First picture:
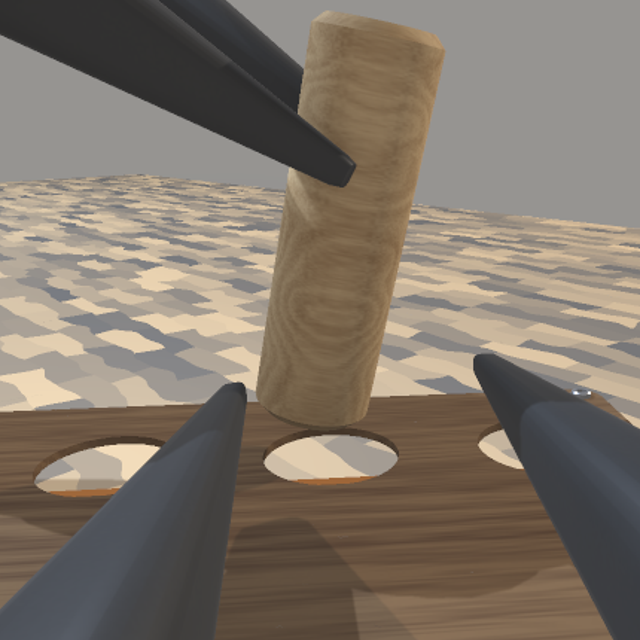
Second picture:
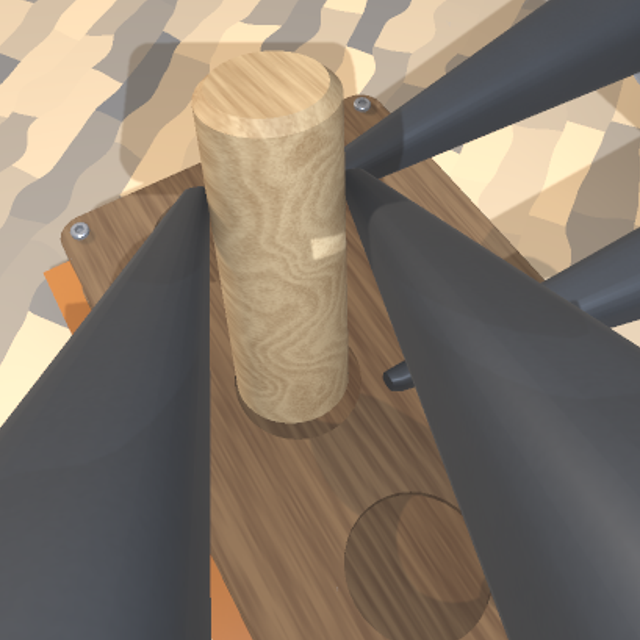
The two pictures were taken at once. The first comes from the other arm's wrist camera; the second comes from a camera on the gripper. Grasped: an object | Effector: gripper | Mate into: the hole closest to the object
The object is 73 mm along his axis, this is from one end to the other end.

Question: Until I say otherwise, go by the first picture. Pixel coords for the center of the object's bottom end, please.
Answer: [310, 408]

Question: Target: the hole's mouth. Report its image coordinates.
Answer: [331, 453]

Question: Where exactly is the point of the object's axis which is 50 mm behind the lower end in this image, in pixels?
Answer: [355, 163]

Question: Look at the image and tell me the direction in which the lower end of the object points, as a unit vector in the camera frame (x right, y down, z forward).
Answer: [-0.20, 0.90, 0.39]

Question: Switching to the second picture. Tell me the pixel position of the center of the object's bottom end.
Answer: [293, 381]

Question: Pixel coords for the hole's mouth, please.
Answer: [297, 378]

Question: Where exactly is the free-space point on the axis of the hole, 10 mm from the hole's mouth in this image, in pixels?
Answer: [297, 357]

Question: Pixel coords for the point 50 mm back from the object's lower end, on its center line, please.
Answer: [276, 200]

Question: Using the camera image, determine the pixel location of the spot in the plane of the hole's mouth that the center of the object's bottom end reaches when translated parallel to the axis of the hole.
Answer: [294, 399]

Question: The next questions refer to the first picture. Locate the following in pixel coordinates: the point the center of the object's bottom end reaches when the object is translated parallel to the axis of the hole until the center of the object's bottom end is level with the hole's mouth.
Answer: [311, 448]

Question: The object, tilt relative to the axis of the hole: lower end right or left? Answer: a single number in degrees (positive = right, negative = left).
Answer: -11

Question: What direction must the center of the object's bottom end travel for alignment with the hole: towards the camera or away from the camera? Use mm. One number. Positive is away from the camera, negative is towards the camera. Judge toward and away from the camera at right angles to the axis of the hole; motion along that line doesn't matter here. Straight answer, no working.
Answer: -3

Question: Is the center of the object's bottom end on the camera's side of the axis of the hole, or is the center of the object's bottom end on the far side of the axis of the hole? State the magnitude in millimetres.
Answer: far side, 3 mm

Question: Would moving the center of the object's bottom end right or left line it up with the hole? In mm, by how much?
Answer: right, 4 mm

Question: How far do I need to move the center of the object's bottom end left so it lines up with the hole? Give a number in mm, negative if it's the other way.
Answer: -4

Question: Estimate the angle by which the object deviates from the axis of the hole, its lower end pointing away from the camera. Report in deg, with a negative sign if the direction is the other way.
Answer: 4

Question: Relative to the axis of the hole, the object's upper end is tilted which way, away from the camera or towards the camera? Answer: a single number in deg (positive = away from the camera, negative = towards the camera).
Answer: -4

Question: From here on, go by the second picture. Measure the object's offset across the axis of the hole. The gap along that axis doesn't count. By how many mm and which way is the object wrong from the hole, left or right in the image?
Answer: 1 mm left

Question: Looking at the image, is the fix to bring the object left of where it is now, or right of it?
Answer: The fix is to bring it right.
